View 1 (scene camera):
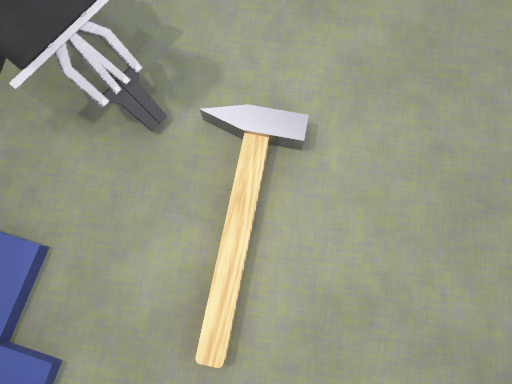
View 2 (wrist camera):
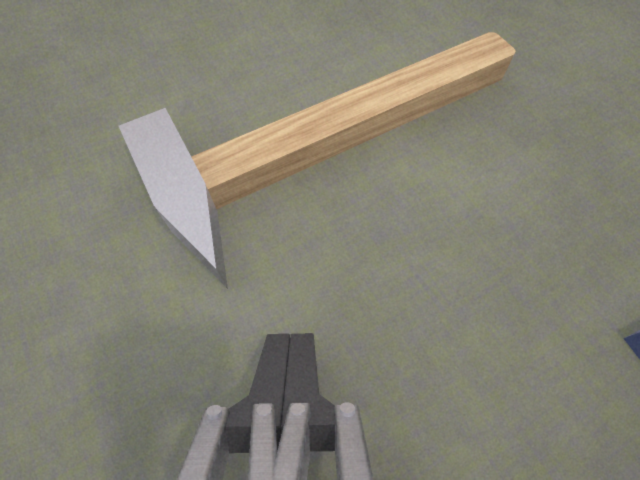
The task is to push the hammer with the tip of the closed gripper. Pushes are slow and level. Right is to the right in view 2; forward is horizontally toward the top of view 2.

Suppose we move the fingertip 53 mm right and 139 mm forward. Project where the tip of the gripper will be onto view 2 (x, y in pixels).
[391, 98]

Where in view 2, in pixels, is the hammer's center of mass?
[201, 176]

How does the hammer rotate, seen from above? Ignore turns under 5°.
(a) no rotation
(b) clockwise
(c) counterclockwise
c

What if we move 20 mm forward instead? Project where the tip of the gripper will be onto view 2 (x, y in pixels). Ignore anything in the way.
[292, 299]

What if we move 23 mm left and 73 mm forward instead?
[250, 196]
